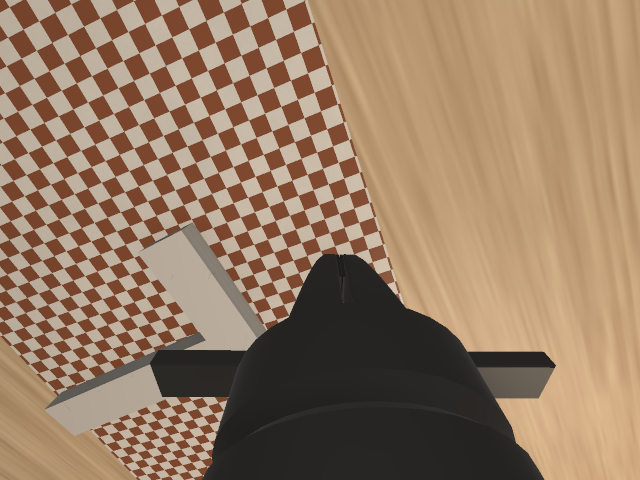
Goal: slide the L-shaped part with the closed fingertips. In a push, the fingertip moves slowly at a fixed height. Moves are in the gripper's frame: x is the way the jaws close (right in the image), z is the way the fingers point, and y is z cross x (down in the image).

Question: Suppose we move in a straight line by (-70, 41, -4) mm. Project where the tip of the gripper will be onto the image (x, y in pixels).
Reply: (215, 329)

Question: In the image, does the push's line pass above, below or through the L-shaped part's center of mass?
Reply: Through it

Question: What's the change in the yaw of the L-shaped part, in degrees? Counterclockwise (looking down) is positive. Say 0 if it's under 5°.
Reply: 0
